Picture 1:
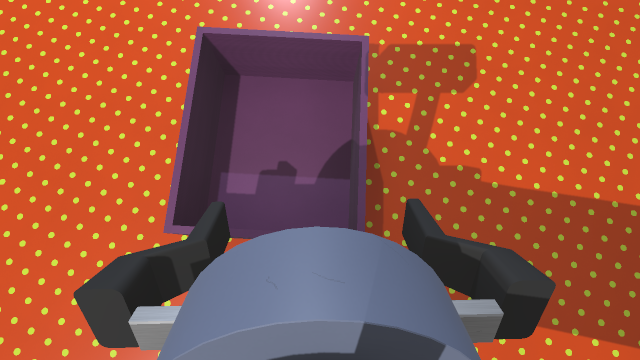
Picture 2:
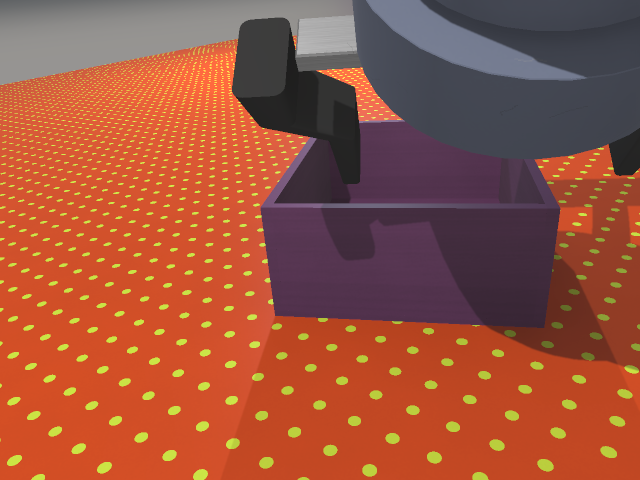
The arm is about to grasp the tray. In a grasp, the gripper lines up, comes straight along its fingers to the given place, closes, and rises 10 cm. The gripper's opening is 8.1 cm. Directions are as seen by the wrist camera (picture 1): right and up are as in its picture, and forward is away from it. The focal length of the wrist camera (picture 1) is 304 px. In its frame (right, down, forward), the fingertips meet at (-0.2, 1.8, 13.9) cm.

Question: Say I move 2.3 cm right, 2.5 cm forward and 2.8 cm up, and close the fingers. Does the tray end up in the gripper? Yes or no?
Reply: Yes

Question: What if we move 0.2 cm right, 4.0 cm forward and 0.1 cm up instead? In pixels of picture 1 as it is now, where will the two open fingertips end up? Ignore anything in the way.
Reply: (251, 209) and (388, 207)

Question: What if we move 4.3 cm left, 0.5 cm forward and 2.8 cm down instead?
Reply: (139, 279) and (311, 275)
